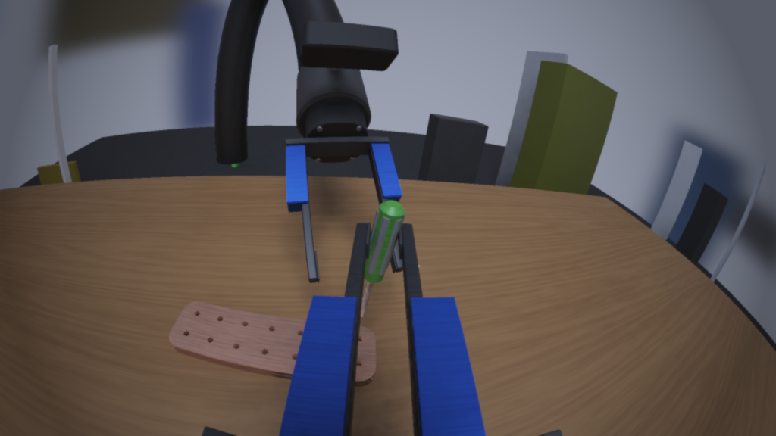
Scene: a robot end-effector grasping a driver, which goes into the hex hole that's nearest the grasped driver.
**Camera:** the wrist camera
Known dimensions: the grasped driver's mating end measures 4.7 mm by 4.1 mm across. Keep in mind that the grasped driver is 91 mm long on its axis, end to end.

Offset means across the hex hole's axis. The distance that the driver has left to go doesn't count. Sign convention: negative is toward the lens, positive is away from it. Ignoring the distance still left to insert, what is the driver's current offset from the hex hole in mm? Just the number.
3.1
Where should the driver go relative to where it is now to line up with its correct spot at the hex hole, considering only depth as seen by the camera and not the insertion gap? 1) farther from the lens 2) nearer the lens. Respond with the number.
2
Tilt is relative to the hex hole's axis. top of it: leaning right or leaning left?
right
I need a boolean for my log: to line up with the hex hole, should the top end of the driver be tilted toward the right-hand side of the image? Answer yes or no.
no
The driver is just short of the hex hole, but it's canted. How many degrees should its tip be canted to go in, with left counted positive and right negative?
-6°
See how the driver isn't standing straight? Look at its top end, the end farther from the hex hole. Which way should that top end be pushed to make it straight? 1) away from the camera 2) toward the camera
1
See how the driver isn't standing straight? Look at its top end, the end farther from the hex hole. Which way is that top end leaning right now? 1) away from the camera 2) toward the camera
2
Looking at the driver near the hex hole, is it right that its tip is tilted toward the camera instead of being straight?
No
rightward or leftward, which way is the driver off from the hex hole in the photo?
leftward
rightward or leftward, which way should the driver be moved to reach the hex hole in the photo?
rightward
